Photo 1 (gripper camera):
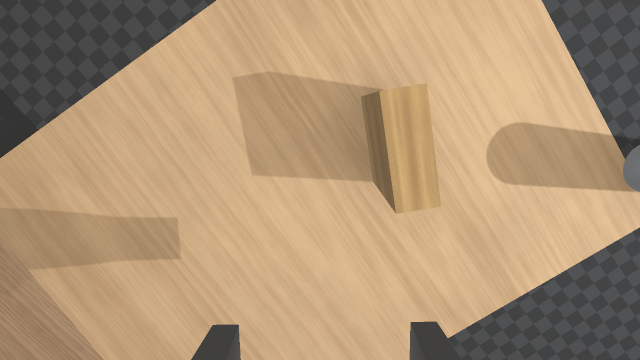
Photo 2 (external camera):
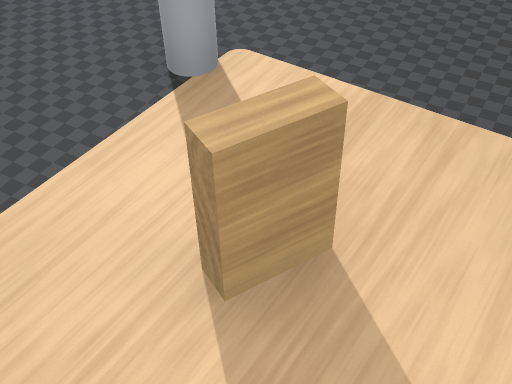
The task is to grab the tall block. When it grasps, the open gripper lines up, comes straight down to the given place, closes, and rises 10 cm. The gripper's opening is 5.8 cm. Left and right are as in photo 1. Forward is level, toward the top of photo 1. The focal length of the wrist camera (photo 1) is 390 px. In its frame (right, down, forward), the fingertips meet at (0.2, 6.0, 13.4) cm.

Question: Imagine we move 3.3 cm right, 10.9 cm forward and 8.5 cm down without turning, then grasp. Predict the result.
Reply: The fingers miss it, and close on air.

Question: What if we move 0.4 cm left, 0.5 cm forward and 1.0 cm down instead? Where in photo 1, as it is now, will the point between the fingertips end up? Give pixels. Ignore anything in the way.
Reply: (312, 324)

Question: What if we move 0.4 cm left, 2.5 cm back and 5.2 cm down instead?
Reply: (314, 333)

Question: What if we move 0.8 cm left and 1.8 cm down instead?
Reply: (303, 325)

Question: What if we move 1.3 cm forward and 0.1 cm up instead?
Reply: (325, 319)

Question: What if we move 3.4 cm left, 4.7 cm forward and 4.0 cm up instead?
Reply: (172, 274)

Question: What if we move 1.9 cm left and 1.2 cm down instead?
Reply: (274, 333)

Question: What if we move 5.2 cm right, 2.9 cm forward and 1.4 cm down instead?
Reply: (466, 259)
